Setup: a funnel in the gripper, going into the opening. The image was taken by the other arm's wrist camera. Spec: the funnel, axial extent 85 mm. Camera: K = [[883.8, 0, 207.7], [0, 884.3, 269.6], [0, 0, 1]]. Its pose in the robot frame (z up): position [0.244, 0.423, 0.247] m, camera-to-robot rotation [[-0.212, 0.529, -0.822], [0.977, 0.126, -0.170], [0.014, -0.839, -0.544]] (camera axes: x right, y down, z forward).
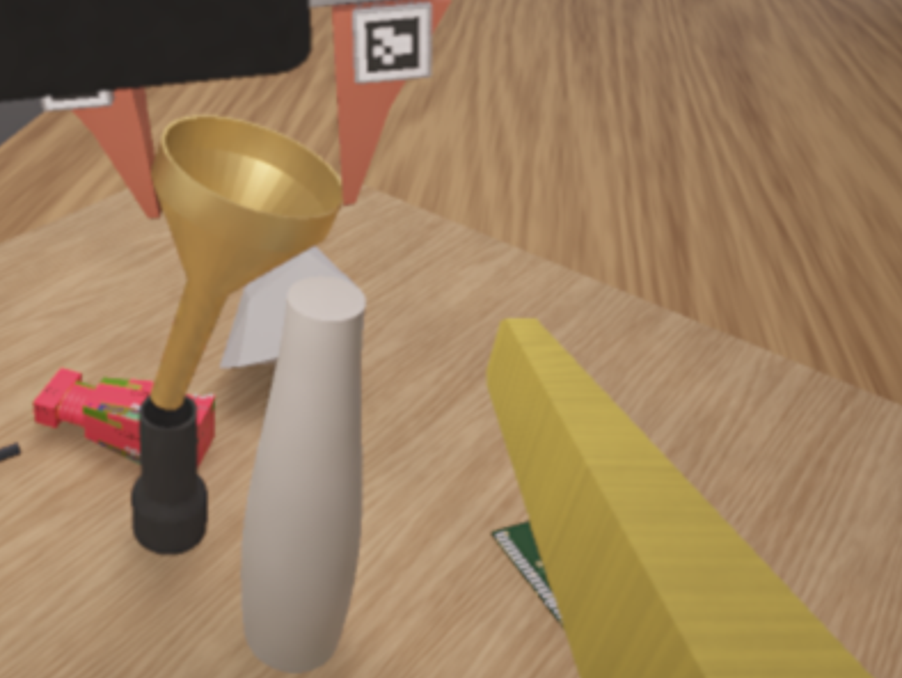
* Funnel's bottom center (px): (166, 397)
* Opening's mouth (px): (168, 410)
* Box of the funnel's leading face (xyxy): [150, 385, 182, 409]
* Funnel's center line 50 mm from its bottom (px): (214, 270)
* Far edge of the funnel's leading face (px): (166, 385)
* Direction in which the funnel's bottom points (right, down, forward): [-0.30, 0.79, 0.53]
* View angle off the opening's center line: 48°
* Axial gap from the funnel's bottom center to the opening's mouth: 9.2 mm
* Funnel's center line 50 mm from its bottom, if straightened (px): (164, 261)
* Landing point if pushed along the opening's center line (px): (166, 419)

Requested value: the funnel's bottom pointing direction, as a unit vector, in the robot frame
[0.04, -0.28, -0.96]

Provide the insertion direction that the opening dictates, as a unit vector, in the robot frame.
[0.00, 0.00, -1.00]

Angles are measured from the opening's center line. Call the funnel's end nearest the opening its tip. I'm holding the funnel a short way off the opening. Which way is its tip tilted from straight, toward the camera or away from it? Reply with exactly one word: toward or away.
away

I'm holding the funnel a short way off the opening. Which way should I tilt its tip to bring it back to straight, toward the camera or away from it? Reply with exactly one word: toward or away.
toward

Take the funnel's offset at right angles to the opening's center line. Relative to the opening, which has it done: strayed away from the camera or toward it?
toward

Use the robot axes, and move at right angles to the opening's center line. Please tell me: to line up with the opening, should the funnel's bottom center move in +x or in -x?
-x

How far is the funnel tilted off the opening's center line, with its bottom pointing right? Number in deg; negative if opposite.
-16
